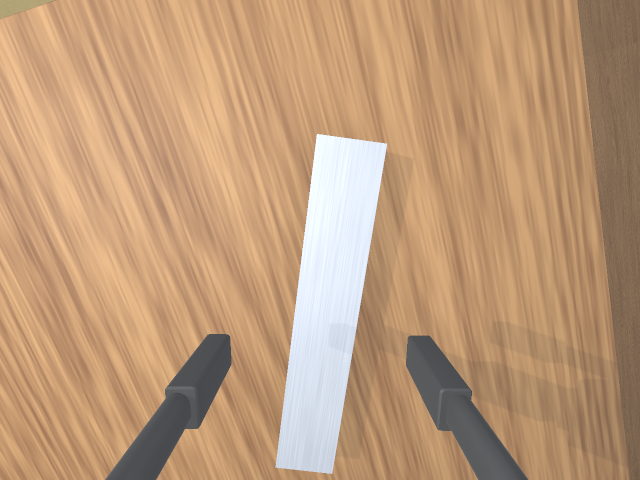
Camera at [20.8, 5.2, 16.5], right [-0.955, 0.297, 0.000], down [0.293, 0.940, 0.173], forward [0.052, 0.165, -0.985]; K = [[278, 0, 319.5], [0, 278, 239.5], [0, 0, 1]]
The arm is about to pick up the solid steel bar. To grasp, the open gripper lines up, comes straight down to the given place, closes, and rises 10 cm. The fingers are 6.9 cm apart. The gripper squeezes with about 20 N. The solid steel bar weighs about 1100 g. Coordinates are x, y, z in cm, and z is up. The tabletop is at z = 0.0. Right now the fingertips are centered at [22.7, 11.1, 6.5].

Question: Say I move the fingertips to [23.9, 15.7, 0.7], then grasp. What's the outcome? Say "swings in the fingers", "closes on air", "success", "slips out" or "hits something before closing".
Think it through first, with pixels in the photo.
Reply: Open fingertips: [268, 366] and [377, 367]
Their height above the table: 0.7 cm
Way in: clear.
The fingers overlap it by 1.2 cm from their tips.
Width at the pads: 3.6 cm
Once gripped, the pads press on it about 5° from head-on.
Weight: about 1100 g
Center of mass: [325, 315], 3.6 cm horizontally from the middle of where it's gripped
That's more twist than the pads can resist.
Answer: swings in the fingers

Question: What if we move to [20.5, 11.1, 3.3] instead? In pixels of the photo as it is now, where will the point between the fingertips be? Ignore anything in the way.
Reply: [360, 302]

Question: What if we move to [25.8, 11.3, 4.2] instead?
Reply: [258, 344]

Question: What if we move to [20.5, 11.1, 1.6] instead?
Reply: [356, 290]

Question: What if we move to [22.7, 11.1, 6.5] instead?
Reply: [317, 350]

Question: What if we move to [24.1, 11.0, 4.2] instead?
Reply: [289, 328]
